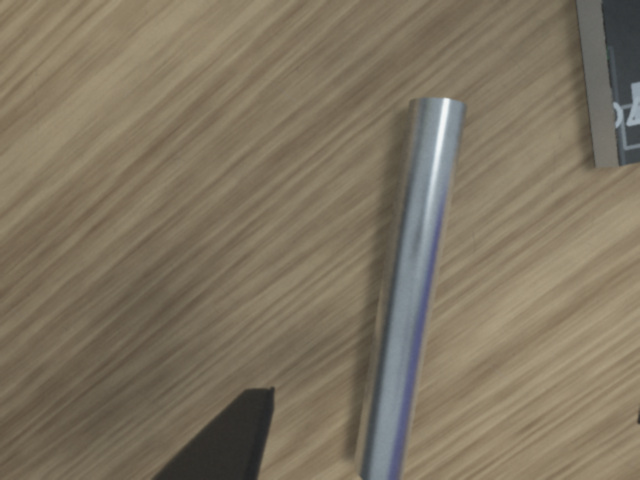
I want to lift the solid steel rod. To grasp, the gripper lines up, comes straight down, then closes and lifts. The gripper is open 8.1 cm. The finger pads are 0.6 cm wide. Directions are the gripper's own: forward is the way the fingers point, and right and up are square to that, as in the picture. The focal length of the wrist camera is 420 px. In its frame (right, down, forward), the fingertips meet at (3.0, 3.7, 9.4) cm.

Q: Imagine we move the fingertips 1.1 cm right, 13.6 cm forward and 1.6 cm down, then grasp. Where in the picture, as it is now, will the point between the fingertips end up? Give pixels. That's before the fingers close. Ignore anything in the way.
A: (399, 300)

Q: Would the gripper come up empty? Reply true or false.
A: false

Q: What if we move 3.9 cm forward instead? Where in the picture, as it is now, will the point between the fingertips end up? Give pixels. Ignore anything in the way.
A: (418, 338)
